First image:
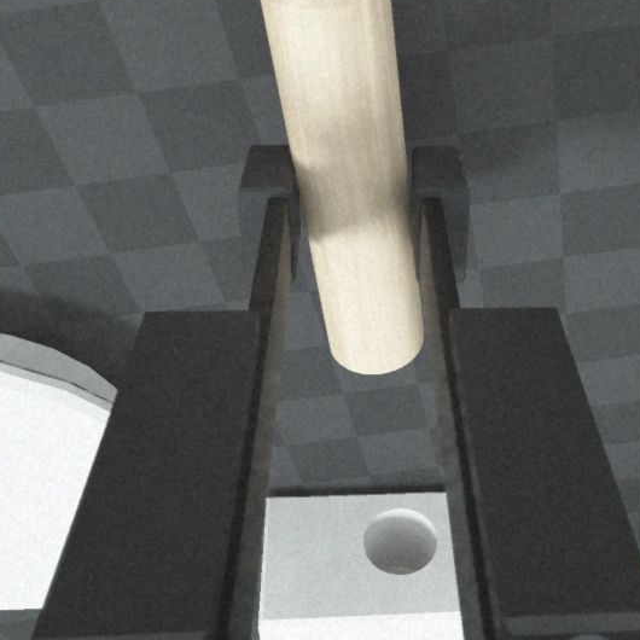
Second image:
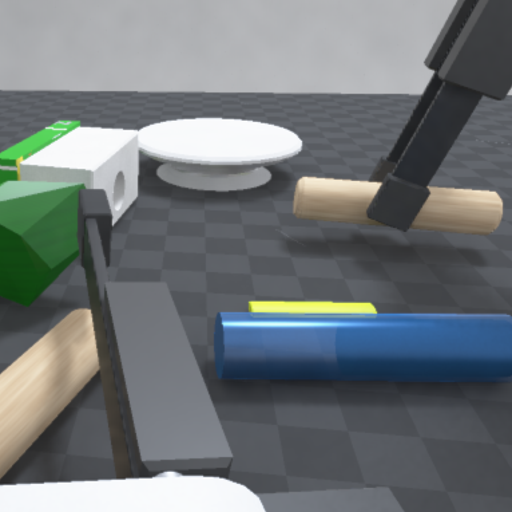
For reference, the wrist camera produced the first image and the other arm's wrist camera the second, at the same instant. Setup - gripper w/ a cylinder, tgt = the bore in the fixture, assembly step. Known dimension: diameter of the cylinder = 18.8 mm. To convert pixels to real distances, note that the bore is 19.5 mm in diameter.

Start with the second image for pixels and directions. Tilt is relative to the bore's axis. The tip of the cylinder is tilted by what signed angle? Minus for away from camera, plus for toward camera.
+6°

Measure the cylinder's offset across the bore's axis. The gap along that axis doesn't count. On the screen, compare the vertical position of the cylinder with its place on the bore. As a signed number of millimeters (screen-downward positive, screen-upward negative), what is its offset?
-4.4 mm

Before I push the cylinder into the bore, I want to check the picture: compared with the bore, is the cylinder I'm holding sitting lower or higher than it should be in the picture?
higher

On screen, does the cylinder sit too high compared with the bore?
Yes

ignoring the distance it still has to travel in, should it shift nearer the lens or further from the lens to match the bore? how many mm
nearer the lens, 5.4 mm

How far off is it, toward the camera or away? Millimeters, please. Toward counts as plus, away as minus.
-5.4 mm
